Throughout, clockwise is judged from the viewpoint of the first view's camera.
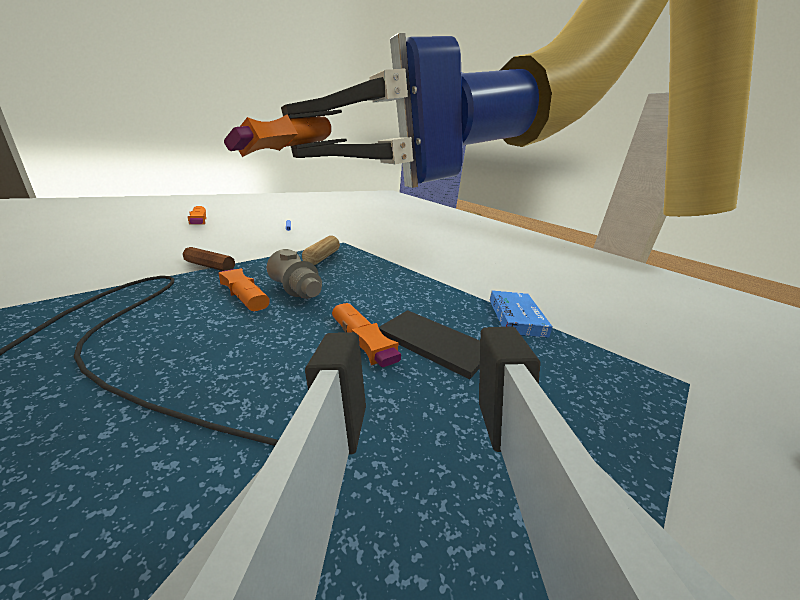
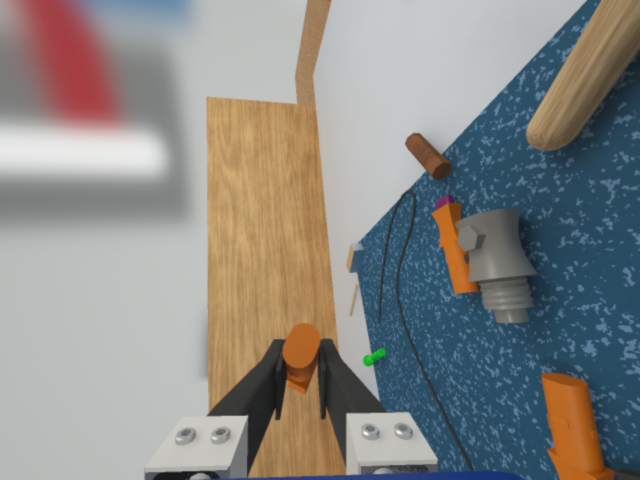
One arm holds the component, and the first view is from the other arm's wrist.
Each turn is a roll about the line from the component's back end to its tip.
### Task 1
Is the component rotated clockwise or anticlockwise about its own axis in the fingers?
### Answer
Anticlockwise
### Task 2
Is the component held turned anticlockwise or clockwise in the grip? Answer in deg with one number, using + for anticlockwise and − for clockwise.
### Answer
24
